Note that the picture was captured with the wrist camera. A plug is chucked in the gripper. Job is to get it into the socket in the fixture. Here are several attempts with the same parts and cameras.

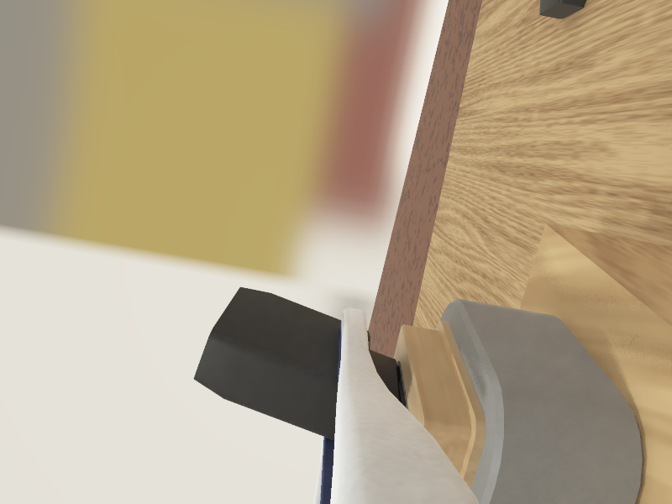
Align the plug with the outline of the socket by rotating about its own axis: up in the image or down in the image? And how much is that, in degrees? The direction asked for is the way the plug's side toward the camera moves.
down, 1°
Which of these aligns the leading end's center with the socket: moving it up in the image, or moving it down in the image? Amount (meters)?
down, 0.002 m
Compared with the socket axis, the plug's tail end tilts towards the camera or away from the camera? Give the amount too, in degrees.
towards, 3°
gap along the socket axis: 0.001 m

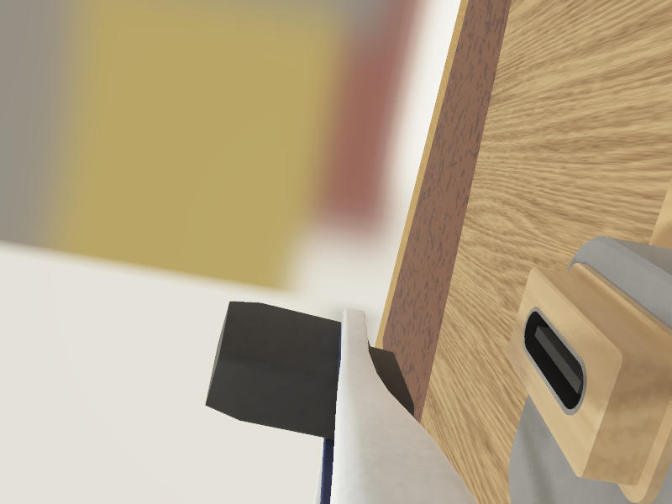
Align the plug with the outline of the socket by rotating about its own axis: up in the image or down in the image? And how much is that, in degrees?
0°
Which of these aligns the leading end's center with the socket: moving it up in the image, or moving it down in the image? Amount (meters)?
up, 0.010 m
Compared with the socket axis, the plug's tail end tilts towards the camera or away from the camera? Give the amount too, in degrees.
towards, 9°
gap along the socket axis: 0.018 m

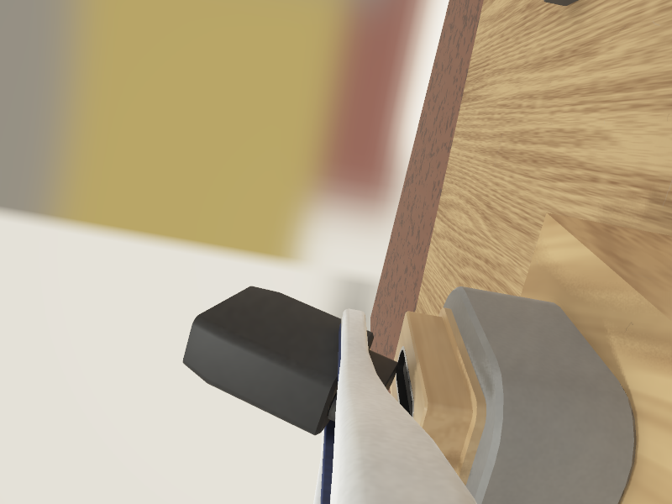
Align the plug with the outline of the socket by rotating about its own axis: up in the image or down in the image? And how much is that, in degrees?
down, 3°
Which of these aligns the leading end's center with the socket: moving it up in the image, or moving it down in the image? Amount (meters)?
up, 0.002 m
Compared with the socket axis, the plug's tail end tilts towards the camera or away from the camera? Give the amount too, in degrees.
away, 13°
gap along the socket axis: 0.004 m

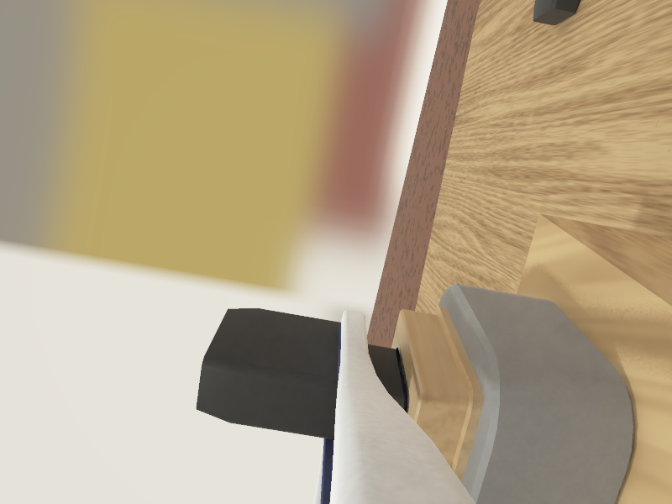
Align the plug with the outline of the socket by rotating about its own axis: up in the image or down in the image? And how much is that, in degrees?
0°
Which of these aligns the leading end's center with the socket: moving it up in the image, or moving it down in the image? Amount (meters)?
0.000 m
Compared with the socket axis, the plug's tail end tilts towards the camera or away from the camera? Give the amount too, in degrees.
0°
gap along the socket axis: 0.000 m

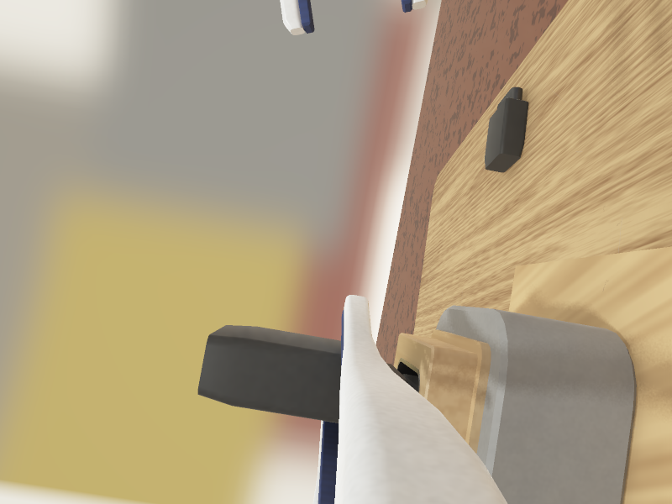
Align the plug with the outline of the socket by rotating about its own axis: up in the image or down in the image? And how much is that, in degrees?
up, 1°
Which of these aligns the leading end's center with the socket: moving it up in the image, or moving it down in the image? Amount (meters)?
up, 0.001 m
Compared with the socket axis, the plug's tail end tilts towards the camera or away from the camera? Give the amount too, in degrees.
0°
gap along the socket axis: 0.002 m

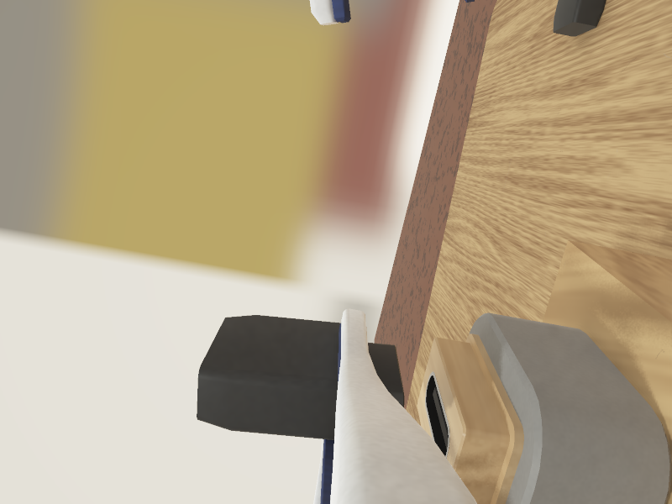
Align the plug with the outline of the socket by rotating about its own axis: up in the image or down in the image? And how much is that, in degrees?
down, 1°
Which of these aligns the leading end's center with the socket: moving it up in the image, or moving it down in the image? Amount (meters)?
down, 0.005 m
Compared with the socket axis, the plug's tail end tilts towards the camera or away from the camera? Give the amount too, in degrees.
away, 2°
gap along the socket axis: 0.009 m
